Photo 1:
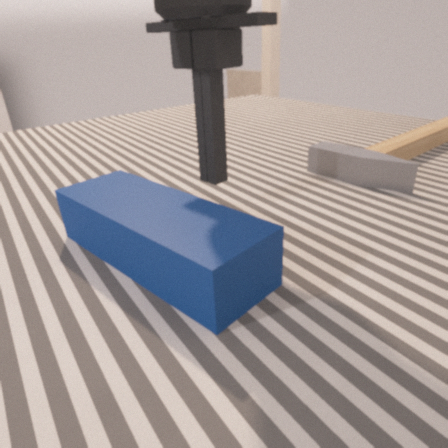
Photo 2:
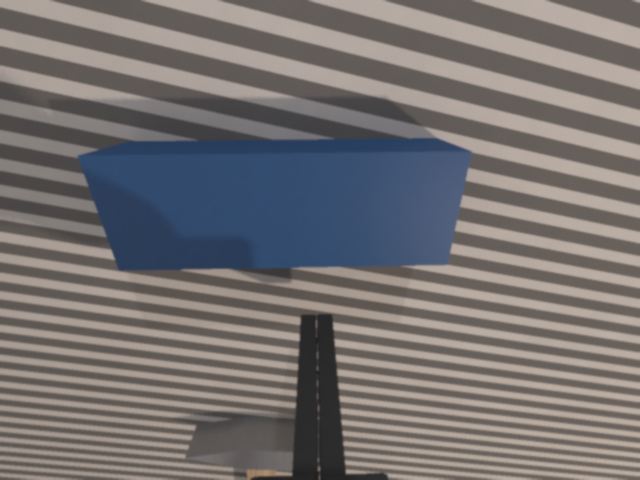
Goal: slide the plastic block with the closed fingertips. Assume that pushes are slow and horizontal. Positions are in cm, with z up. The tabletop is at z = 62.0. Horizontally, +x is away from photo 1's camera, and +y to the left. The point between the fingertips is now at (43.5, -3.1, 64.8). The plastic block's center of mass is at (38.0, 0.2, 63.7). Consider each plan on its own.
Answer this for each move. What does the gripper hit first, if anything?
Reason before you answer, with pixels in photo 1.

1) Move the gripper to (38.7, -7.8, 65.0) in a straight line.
Path of the gripper's tip: (214, 180) to (293, 201)
Height above the table: 2.8 cm to 3.0 cm
Nothing is in the way.
Answer: Nothing

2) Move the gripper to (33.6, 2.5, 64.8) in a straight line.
Path of the gripper's tip: (214, 180) to (87, 258)
Height above the table: 2.8 cm to 2.8 cm
After 3.3 cm, a finger hits the plastic block at (181, 199).
Answer: The plastic block
